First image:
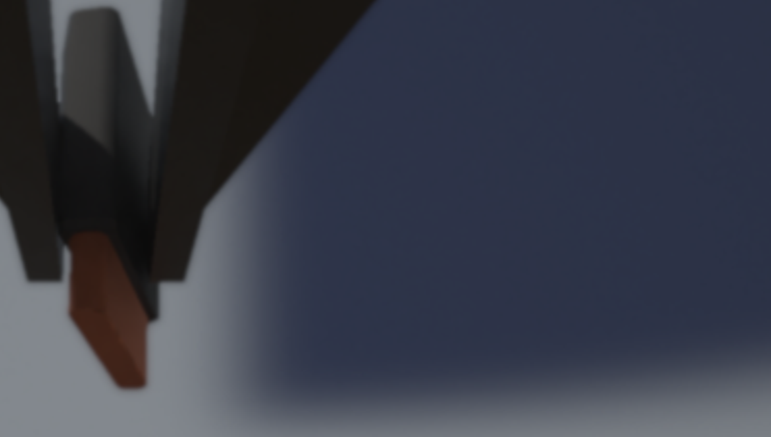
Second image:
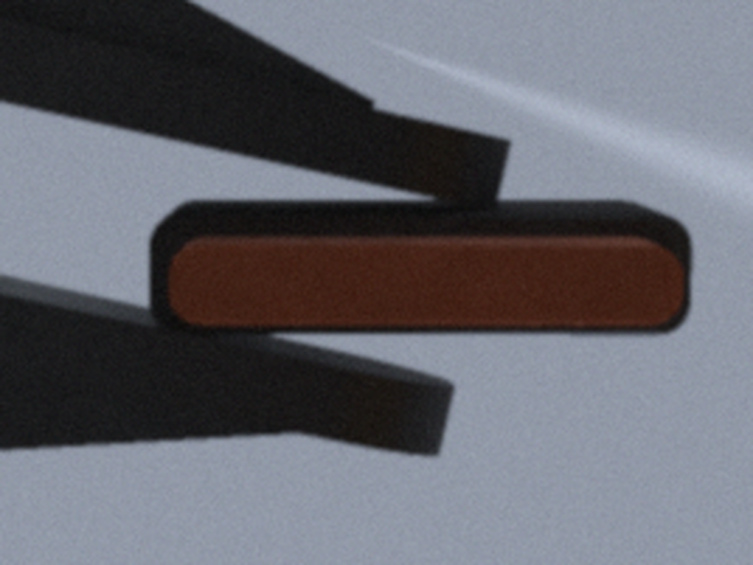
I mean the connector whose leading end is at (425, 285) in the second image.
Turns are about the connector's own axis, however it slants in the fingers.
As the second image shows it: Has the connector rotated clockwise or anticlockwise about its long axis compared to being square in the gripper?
anticlockwise

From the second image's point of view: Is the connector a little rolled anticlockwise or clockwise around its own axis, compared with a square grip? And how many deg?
anticlockwise, 12°

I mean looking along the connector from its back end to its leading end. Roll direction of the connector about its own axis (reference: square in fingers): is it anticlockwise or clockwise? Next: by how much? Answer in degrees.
clockwise, 12°
